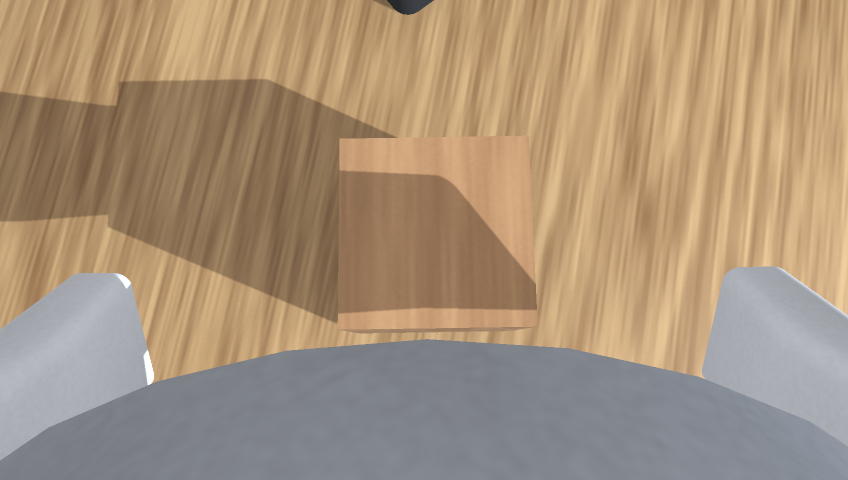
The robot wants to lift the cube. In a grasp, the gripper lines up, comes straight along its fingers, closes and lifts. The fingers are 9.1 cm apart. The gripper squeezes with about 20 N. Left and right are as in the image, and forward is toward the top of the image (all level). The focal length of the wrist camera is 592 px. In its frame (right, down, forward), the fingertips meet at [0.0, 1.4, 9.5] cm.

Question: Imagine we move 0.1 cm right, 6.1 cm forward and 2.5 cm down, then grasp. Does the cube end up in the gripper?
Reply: No
